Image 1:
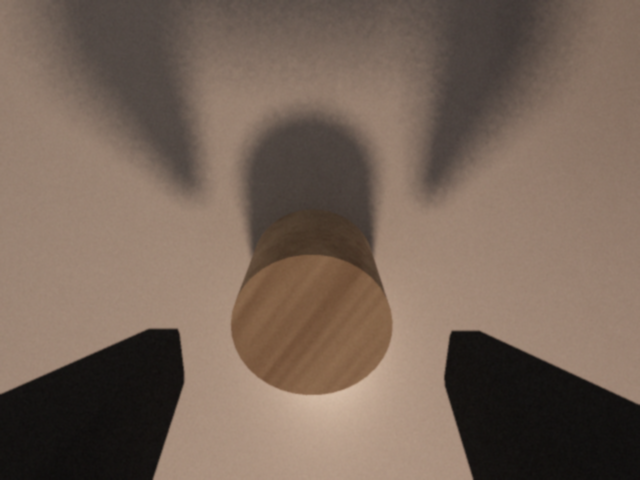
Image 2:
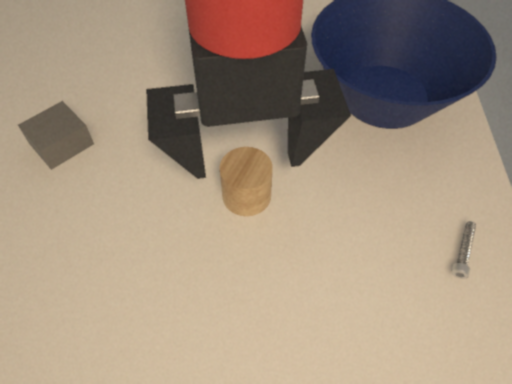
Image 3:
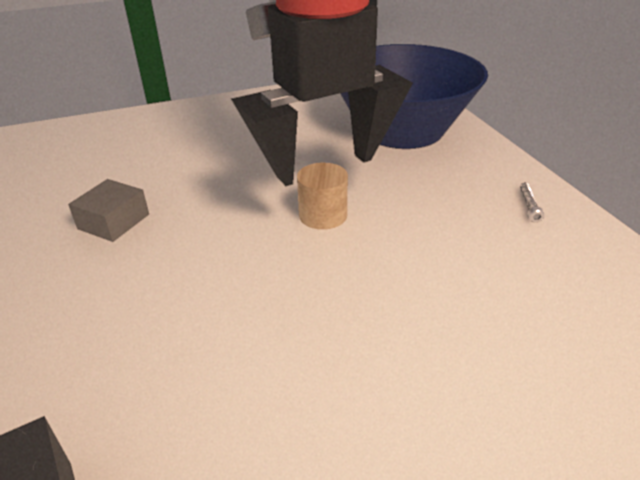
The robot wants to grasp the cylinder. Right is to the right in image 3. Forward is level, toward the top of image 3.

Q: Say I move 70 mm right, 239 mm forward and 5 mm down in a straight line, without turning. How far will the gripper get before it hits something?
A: About 58 mm
